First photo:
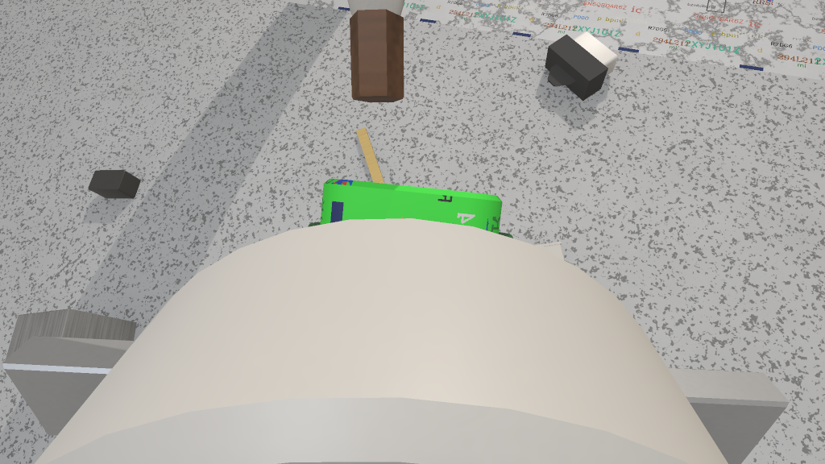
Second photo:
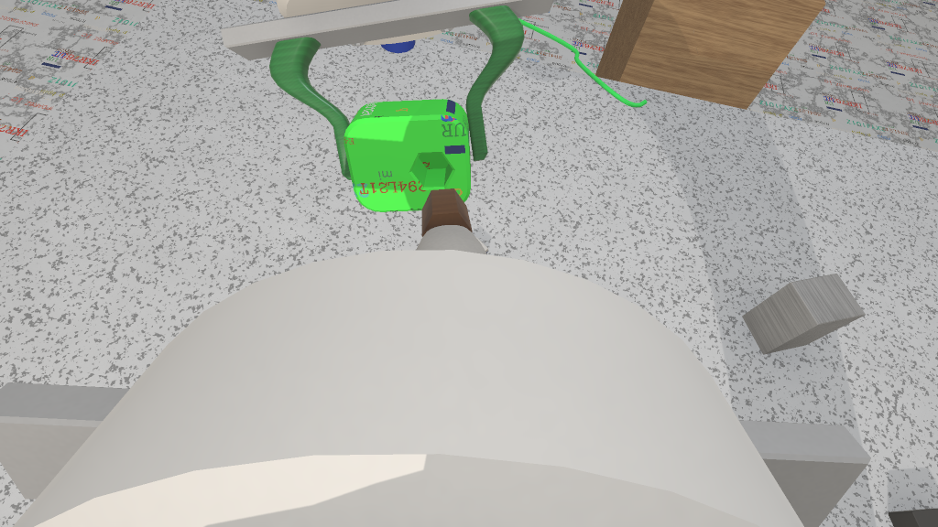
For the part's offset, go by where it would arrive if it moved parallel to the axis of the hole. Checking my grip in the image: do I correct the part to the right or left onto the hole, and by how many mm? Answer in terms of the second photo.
Left, 4.9 mm

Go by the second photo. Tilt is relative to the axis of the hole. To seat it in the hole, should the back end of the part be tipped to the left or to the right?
left

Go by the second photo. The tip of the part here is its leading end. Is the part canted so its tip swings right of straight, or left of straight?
Left

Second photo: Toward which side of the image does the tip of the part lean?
Left

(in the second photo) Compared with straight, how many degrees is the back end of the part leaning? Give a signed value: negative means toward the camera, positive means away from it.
-7°

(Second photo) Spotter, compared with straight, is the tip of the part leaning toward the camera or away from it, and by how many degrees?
Away from the camera, 7°

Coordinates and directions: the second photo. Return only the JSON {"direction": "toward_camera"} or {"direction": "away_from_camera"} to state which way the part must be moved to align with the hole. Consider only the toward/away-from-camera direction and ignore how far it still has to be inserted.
{"direction": "toward_camera"}
